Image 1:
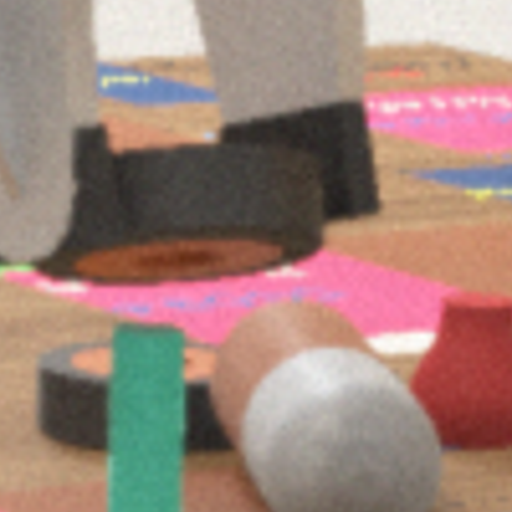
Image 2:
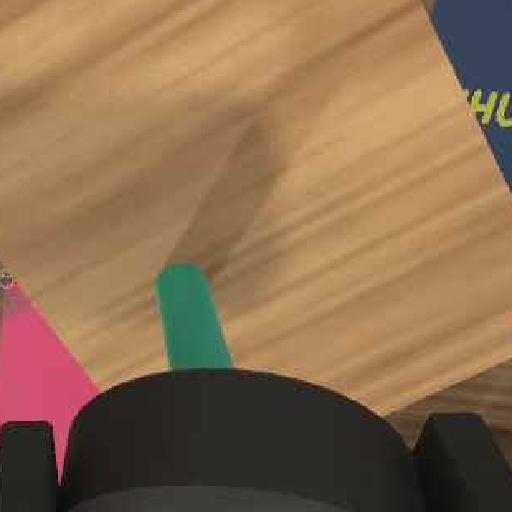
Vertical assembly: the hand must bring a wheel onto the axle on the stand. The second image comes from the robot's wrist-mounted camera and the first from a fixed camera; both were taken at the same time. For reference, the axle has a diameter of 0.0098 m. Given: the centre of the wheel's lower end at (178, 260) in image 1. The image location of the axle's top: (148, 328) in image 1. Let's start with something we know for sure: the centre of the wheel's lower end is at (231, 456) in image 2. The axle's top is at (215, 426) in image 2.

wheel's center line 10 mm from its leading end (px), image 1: (172, 186)
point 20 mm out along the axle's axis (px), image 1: (152, 180)
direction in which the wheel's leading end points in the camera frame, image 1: [0.09, 0.98, -0.15]
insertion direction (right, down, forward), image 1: [-0.04, 0.98, 0.18]
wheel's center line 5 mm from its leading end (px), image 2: (233, 501)
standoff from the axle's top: 10.0 mm
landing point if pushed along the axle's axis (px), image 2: (215, 394)
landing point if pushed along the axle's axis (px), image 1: (176, 334)
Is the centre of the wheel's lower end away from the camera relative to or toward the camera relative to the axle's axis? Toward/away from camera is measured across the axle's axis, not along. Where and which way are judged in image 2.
toward
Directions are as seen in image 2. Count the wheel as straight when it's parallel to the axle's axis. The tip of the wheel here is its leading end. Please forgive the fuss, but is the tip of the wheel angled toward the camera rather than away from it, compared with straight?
Yes
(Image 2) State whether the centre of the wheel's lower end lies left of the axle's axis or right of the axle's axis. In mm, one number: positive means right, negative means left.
+1.1
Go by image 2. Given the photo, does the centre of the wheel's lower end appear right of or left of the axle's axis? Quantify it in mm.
right, 1.1 mm
